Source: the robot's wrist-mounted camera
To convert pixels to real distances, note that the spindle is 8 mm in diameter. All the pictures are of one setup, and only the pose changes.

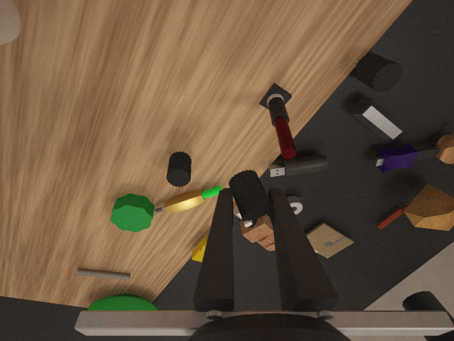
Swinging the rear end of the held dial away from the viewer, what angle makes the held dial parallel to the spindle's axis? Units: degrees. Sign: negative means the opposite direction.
-13

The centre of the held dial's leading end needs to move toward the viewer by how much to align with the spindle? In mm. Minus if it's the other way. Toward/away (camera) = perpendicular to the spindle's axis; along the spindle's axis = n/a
10.6
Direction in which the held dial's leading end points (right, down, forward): [-0.32, -0.78, 0.53]

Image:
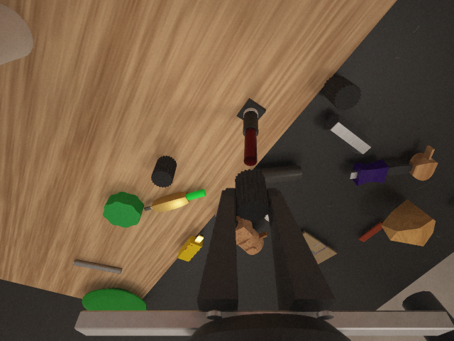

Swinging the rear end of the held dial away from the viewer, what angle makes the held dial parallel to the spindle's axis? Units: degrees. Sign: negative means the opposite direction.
-1

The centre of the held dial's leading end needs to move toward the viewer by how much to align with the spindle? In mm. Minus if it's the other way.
3.9
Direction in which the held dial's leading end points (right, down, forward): [0.00, -0.70, 0.71]

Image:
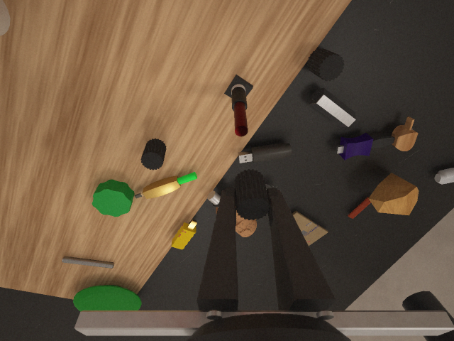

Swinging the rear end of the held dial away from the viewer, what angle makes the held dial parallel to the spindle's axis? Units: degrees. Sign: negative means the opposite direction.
4

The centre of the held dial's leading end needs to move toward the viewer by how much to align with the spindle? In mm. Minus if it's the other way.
17.4
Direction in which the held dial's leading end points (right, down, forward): [-0.02, -0.63, 0.77]

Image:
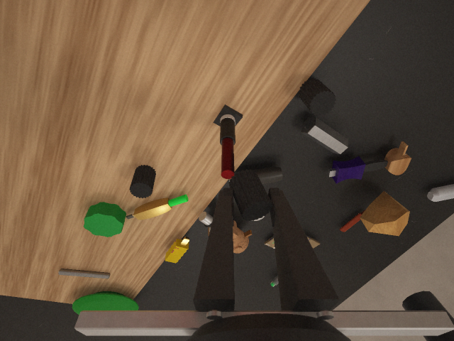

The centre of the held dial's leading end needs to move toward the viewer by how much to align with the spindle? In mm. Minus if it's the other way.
-1.4
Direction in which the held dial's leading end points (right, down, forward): [-0.30, -0.71, 0.64]

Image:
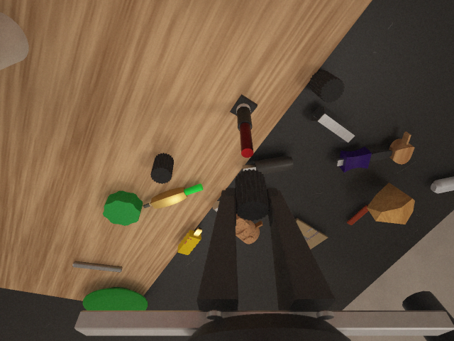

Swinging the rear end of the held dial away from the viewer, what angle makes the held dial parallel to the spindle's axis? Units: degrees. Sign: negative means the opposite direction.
0

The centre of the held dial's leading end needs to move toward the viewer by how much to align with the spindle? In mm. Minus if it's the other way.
0.0
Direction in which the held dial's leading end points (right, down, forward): [0.00, -0.70, 0.71]

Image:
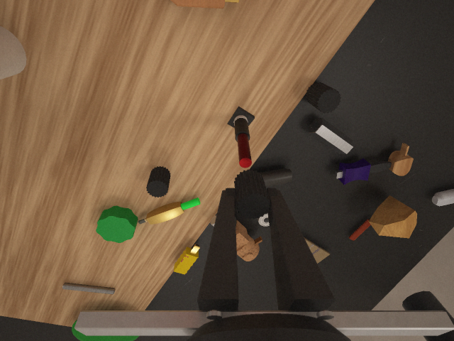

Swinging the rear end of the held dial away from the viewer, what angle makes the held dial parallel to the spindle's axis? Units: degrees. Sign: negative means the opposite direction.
8

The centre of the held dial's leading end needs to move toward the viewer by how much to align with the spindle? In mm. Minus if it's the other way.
1.1
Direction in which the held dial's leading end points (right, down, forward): [-0.03, -0.53, 0.85]

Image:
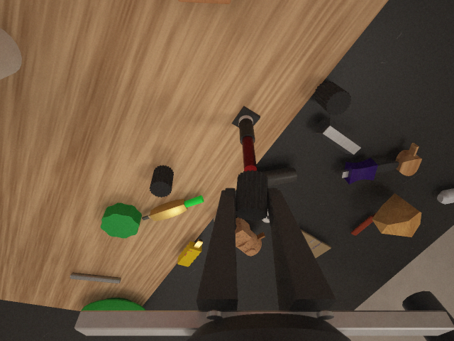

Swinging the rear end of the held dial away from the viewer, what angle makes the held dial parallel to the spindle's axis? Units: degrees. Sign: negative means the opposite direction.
-12

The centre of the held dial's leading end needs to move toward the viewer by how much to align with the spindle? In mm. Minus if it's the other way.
-4.7
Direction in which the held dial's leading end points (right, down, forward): [0.10, -0.84, 0.53]

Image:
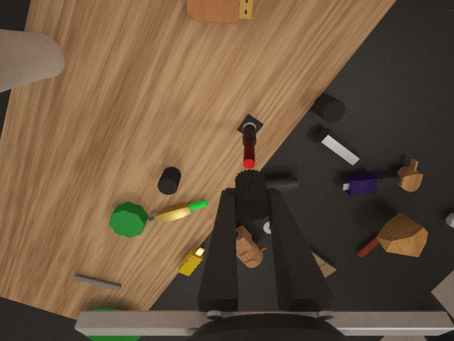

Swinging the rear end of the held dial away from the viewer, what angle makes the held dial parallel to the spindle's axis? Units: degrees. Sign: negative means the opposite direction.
-9

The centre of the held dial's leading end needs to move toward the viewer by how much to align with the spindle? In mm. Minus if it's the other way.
-5.6
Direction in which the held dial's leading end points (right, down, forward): [0.00, -0.70, 0.71]
